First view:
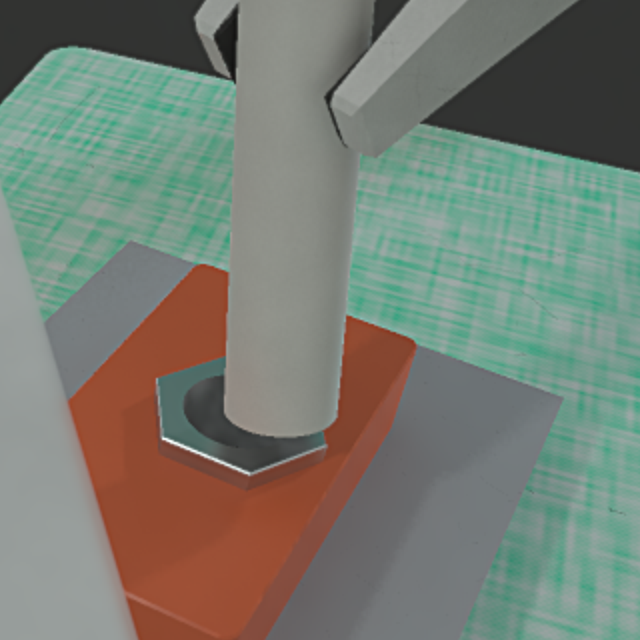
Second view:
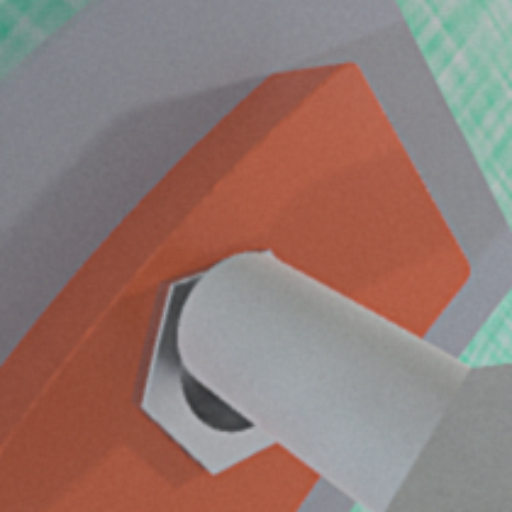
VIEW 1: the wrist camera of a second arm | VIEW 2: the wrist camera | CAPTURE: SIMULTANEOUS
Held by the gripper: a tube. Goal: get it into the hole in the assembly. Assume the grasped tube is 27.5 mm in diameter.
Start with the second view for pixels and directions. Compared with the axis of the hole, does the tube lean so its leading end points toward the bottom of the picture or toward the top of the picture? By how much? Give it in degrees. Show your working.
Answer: Leading end at [238, 320]
50 mm back along its center line: [407, 430]
If it were straight, that would be at [410, 360]
The difference has a component of 69.4 px toward the bottom of the picture
At about 6.44 px/mm, that's 69.4 / 6.44 = 10.8 mm
Its tail end leans asin(10.8 / 50) = 12° that way, so its leading end points toward the top of the picture
Answer: 12° up
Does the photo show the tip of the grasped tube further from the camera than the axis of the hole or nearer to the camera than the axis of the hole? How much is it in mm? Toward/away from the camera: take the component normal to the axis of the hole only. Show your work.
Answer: The second view: leading end at [238, 320], hole at [240, 362]
The first view: leading end at [280, 410], hole at [239, 410]
Let g be the gap along the axis, d the offset away from the second view's camera, and s the offset downward in the second view
s ≈ -8.0 mm
In the second view it looks -3.0 mm out along the axis: 0.56 g + 0.83 d + 0.03 s = -3.0
In the first view it looks 1.9 mm out along the axis: 0.78 g - 0.13 d + 0.61 s = 1.9
Solving: g = 7.3 mm, d = -8.3 mm
Answer: 8.3 mm nearer
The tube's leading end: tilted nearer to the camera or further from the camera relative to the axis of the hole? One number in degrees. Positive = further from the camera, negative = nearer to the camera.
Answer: -6
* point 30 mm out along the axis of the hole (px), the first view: [260, 312]
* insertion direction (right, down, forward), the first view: [-0.08, 0.72, 0.69]
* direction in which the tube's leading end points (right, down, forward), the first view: [0.02, 0.85, 0.52]
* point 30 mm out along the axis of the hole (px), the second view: [327, 388]
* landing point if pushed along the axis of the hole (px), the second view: [219, 316]
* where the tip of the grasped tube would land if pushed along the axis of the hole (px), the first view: [274, 433]
